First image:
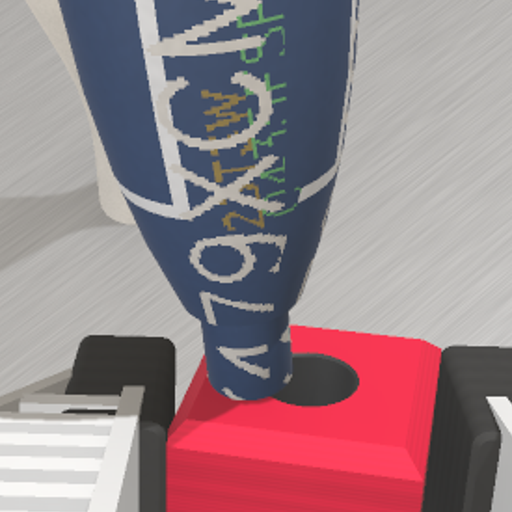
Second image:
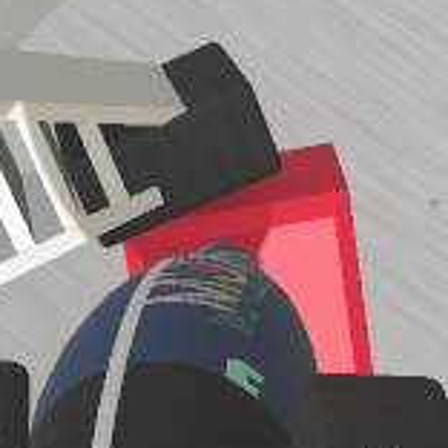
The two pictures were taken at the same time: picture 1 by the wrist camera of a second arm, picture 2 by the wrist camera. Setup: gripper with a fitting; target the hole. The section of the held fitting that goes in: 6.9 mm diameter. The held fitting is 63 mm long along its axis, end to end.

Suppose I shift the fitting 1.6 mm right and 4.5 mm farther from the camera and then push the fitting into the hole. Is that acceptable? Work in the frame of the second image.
Not yet. Tilt the fitting's back end 7° right and 4° farther from the camera, pivoting on its tip. Then make that move, and slide it straight in.
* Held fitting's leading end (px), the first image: (250,375)
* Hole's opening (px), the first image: (308,378)
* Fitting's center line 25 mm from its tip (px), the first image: (219,85)
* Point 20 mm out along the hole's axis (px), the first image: (319,145)
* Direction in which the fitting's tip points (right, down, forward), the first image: [0.10, 0.78, 0.62]
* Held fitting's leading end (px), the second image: (224,280)
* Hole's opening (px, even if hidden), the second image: (248,322)
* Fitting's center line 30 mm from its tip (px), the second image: (187,404)
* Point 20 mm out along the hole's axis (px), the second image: (263,417)
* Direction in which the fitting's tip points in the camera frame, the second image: [0.18, -0.39, 0.90]
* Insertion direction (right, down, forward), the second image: [0.05, -0.44, 0.90]
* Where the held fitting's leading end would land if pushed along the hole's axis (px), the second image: (223,277)
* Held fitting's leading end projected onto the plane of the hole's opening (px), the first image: (250,381)
